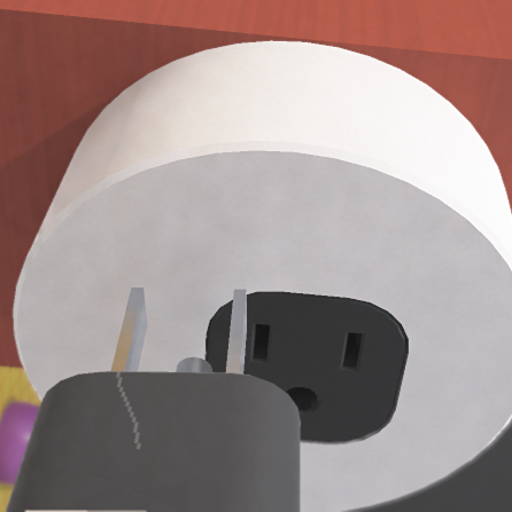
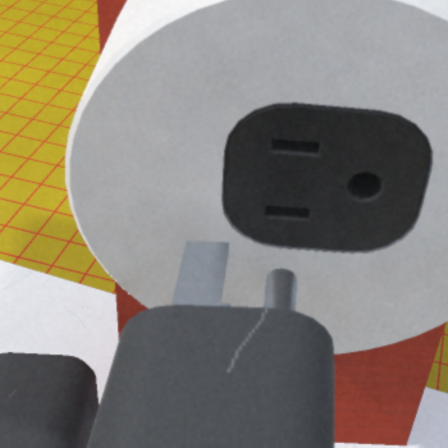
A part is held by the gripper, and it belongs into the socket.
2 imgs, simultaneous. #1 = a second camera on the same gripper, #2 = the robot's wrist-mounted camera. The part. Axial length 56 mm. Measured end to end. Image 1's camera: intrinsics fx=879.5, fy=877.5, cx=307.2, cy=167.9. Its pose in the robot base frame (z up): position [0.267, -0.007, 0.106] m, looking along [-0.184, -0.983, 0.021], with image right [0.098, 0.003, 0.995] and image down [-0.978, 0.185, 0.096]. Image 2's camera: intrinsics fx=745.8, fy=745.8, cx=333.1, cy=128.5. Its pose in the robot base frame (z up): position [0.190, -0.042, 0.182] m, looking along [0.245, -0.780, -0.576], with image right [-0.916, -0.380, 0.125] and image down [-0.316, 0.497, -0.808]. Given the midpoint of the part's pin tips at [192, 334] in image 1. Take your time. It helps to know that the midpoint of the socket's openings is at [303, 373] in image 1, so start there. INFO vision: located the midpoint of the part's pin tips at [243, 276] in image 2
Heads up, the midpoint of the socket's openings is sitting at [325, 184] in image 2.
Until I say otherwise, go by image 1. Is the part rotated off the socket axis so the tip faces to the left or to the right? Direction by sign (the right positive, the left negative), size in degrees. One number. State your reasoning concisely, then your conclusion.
Tip at [192, 334]
20 mm back along its center line: [173, 462]
If it were straight, that would be at [166, 465]
The difference has a component of 6.9 px to the right
At about 9.08 px/mm, that's 6.9 / 9.08 = 0.8 mm
Its back end leans asin(0.8 / 20) = 2° that way, so its tip points to the left
Answer: -2
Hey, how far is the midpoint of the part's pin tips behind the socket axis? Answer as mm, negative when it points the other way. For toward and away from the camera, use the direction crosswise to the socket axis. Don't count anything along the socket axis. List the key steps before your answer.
Image 1: tip at [192, 334], socket at [303, 373]
Image 2: tip at [243, 276], socket at [325, 184]
Let g be the gap along the axis, d the offset away from image 1's camera, and s the offset to the right in image 1
s ≈ -15.5 mm
In image 1 it looks -4.1 mm out along the axis: 0.74 g + 0.67 d + 0.06 s = -4.1
In image 2 it looks -13.0 mm across the axis (right is positive): 0.99 d + 0.17 s = -13.0
Solving: g = 5.2 mm, d = -10.5 mm
Answer: -10.5
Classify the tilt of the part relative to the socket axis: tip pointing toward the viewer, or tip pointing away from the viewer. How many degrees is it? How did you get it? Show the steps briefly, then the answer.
If it were straight, the part would be seen about 46° from end-on
It's seen about 44° from end-on
Its back end leans 46 - 44 = 2° toward the viewer, so its tip points away from the viewer
Answer: 2 degrees away
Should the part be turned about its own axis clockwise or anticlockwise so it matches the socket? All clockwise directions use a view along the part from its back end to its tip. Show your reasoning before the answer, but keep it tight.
Across its tip, its midline runs from [137, 334] to [247, 335]
Matched to the socket, that would run from [137, 331] to [247, 338]
So it's rolled about 4° anticlockwise
Answer: Clockwise
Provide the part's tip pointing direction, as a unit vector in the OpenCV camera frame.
[0.00, -0.55, 0.84]
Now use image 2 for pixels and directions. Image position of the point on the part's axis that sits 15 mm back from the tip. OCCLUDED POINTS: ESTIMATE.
[232, 354]
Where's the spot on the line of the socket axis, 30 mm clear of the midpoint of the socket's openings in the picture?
[330, 350]
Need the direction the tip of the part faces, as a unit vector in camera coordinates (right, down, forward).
[0.00, -0.55, 0.84]
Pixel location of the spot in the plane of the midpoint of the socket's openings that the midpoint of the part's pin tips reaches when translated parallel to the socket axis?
[245, 251]
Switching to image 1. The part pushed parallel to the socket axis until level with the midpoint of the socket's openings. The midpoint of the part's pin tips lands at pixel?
[198, 307]
